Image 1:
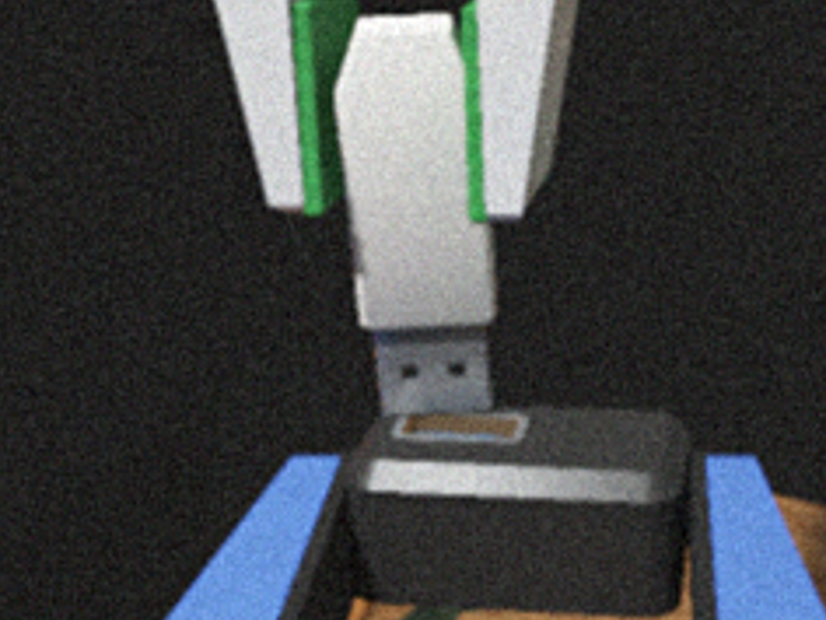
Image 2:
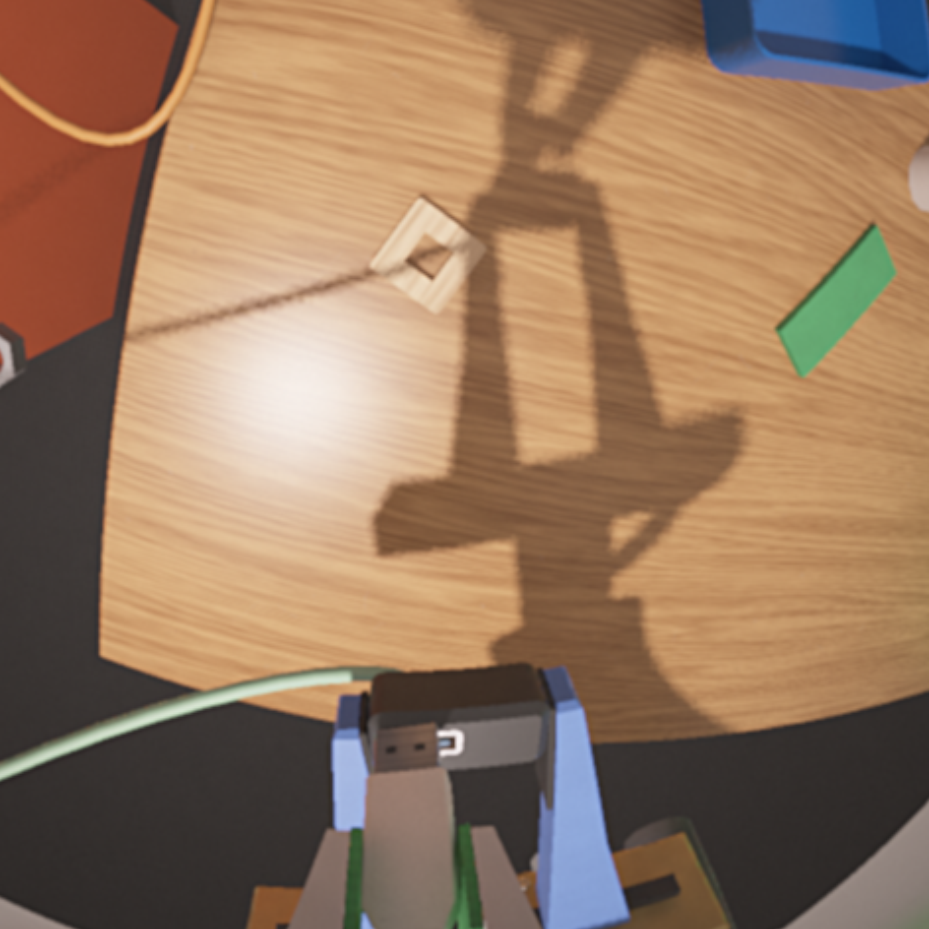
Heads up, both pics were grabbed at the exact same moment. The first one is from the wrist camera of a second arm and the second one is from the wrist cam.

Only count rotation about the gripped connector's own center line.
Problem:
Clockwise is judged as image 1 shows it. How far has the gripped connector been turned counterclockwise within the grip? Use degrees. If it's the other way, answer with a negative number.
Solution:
10.8

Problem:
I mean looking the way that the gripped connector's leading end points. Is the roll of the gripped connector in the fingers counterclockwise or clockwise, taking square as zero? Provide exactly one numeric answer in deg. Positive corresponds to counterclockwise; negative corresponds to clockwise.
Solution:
10.8

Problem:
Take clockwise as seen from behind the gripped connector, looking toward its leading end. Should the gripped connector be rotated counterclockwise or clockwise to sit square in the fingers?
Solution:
Clockwise

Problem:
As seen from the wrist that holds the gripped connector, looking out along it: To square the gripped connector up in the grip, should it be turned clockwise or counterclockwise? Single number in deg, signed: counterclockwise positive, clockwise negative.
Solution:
-10.8
